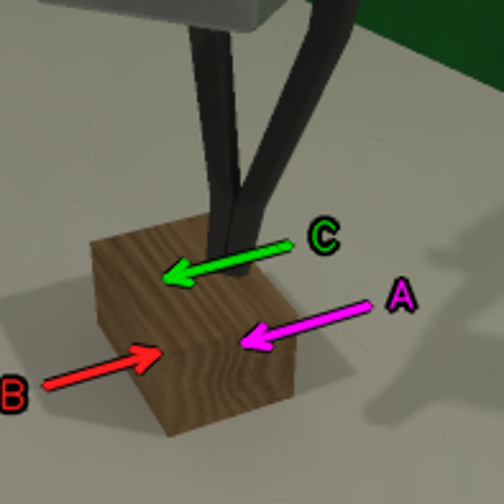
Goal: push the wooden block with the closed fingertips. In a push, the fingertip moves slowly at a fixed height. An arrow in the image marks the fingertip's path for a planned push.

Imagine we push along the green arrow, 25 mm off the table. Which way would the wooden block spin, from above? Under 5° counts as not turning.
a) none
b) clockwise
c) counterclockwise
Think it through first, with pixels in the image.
The push goes from [288, 245] to [167, 278].
In the image, it goes mostly left.
The center of mass is at [190, 319]. Projected to the push's height, it's at [190, 314].
The push's line passes above the center of mass.
Pushing left, above the center of mass, turns it counterclockwise.
Answer: c
